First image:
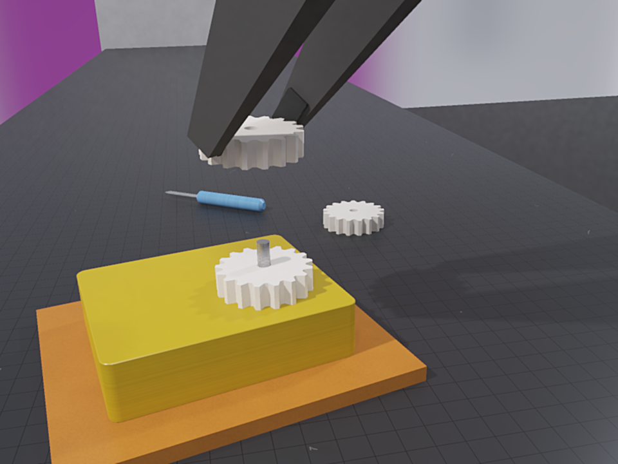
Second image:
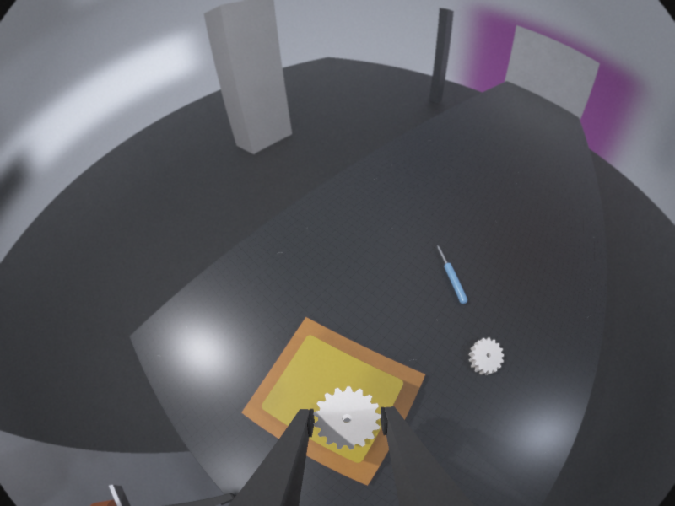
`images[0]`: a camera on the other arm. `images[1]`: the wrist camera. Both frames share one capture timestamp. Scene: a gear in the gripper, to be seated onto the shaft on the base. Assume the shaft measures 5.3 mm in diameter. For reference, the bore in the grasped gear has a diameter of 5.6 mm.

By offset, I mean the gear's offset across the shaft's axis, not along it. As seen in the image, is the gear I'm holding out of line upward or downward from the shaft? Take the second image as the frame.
upward

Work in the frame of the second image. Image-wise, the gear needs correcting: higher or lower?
Lower

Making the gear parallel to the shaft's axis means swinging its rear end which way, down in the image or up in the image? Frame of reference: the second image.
Up

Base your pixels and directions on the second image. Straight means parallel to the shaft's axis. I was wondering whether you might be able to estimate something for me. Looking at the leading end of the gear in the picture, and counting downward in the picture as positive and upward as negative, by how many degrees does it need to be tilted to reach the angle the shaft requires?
+3°
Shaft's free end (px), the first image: (262, 241)
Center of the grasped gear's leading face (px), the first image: (251, 153)
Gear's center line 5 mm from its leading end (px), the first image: (251, 141)
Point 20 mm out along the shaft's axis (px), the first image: (260, 193)
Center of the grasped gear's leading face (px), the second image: (347, 417)
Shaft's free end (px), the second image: (347, 421)
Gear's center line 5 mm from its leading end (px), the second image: (347, 418)
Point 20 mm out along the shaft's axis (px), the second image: (347, 422)
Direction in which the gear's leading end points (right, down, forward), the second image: [0.05, 0.55, 0.83]
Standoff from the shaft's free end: 35.4 mm
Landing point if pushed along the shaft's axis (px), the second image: (347, 417)
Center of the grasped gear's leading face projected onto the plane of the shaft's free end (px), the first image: (256, 239)

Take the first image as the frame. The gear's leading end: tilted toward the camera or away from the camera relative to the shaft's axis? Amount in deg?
3° away

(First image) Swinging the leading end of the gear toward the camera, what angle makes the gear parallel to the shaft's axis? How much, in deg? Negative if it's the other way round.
3
